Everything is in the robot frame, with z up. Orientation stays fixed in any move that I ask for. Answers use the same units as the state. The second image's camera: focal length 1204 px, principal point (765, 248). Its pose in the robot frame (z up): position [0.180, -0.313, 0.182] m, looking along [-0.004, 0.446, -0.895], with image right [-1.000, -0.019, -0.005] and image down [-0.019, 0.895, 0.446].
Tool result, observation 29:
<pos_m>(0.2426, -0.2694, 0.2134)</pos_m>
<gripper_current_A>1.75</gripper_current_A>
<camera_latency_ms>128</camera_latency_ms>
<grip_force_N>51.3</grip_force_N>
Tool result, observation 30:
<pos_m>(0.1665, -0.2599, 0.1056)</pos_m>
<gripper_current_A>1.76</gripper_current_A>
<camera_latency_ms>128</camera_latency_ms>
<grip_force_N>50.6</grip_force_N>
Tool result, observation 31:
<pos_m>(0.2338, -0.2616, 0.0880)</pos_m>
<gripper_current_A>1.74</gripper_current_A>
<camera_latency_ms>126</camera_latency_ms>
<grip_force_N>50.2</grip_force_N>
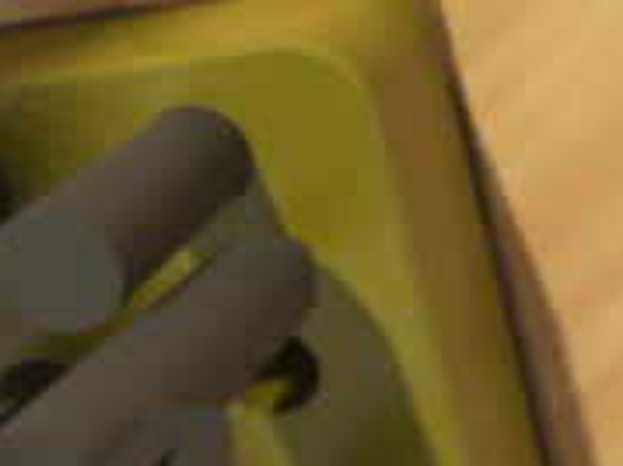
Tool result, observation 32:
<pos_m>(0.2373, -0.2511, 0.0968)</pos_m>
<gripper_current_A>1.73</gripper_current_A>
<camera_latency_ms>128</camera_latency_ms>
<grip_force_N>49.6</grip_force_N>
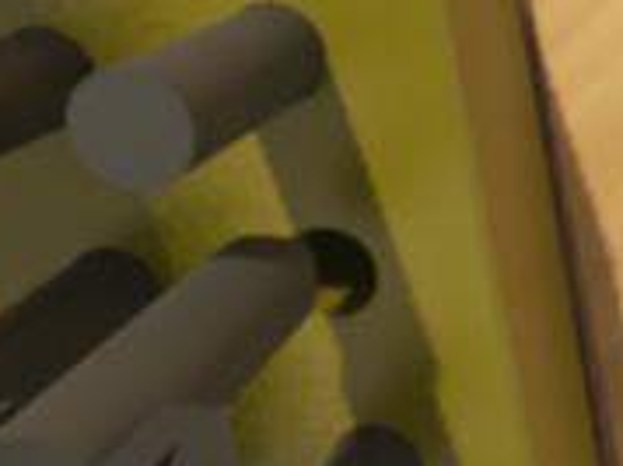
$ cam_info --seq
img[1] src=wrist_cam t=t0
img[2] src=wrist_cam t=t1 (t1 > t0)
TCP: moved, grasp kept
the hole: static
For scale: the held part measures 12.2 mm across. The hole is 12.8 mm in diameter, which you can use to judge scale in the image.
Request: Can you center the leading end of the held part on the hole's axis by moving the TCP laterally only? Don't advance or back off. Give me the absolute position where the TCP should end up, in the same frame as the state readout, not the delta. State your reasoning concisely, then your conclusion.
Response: Now at (0.2373, -0.2511, 0.0968)
Move by (0.0002, 0.0065, 0.0006)
x: 0.2373 + 0.0002 = 0.2375
y: -0.2511 + 0.0065 = -0.2446
z: 0.0968 + 0.0006 = 0.0974
Answer: (0.2375, -0.2446, 0.0974)
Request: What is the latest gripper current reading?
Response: 1.73 A
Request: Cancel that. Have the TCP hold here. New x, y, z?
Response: (0.2373, -0.2511, 0.0968)
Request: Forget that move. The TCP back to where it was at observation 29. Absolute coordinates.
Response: (0.2426, -0.2694, 0.2134)
